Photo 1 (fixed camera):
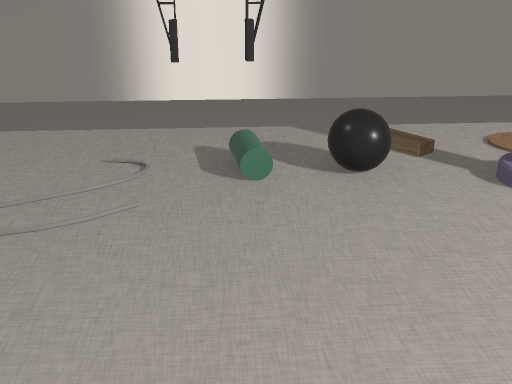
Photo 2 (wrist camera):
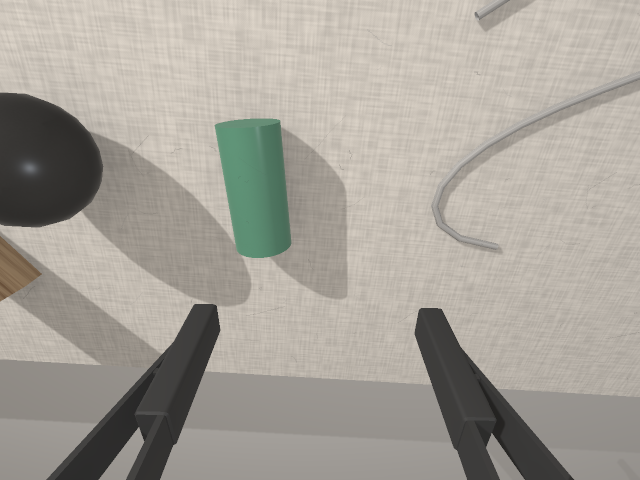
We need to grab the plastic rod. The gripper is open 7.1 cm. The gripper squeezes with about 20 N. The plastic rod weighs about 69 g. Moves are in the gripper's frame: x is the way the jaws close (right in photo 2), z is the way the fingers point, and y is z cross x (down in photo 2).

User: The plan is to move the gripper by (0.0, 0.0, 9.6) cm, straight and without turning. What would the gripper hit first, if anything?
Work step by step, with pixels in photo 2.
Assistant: Path of the gripper's tip: (317, 319) to (319, 215)
Height above the table: 11.8 cm to 2.2 cm
After 8.3 cm, a finger hits the plastic rod at (256, 232).
Answer: The plastic rod

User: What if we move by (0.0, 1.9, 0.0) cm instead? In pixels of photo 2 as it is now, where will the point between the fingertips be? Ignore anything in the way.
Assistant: (316, 358)

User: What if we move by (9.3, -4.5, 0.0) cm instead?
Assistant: (629, 207)

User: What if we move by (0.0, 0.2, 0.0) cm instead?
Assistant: (317, 324)

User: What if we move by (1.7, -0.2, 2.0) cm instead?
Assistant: (358, 285)
